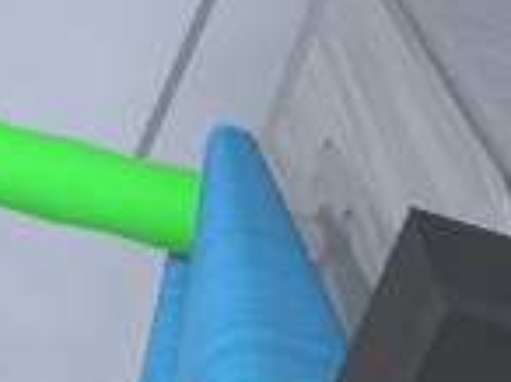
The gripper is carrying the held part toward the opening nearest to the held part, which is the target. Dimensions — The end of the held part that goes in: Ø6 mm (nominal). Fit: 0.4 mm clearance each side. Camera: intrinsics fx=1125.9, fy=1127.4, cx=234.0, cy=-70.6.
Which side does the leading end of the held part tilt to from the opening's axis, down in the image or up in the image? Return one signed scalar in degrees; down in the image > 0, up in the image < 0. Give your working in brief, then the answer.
Leading end at (317, 244)
30 mm back along its center line: (77, 183)
If it were straight, that would be at (77, 175)
The difference has a component of 7.7 px down in the image
At about 8.94 px/mm, that's 7.7 / 8.94 = 0.9 mm
Its rear end leans asin(0.9 / 30) = 2° that way, so its leading end points up in the image
Answer: -2
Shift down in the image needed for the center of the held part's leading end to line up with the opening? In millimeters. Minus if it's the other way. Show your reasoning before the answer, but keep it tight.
Leading end at (317, 244), opening at (343, 236)
Gap along the axis ≈ 2.7 mm
Pushed straight in, it lands at (339, 250)
Its miss has a component of 14.9 px down in the image
Scale that way ≈ 8.56 px/mm
Offset = 14.9 / 8.56 = 1.7 mm
Answer: -1.7
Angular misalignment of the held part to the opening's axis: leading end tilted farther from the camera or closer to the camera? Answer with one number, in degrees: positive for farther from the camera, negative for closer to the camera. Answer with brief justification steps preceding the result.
If it were straight, the held part would be seen about 74° from end-on
It's seen about 69° from end-on
Its rear end leans 74 - 69 = 5° closer to the camera, so its leading end points farther from the camera
Answer: 5
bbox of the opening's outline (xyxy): [332, 208, 354, 265]
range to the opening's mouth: 14.1 cm
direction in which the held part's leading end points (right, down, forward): [0.93, 0.29, 0.22]
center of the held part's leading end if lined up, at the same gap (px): (322, 230)
